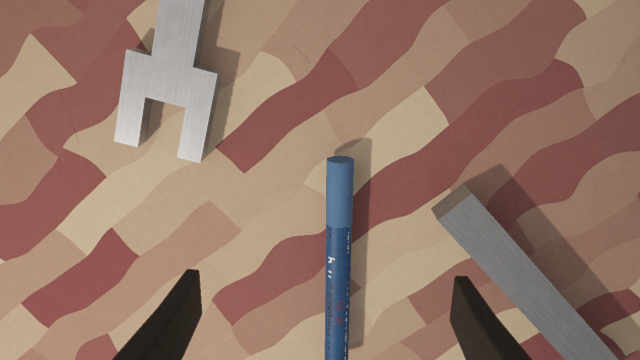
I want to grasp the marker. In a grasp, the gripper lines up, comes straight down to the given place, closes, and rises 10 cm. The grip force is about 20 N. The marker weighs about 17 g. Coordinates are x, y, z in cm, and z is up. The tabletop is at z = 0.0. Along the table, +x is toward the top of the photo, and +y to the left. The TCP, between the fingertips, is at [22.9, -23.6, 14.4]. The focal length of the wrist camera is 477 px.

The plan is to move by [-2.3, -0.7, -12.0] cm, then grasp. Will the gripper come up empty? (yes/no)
yes

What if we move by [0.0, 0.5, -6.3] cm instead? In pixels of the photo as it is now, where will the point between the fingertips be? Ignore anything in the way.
[315, 218]

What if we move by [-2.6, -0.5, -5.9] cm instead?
[338, 275]

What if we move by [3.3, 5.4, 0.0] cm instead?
[146, 198]

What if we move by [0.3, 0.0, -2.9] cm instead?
[326, 247]
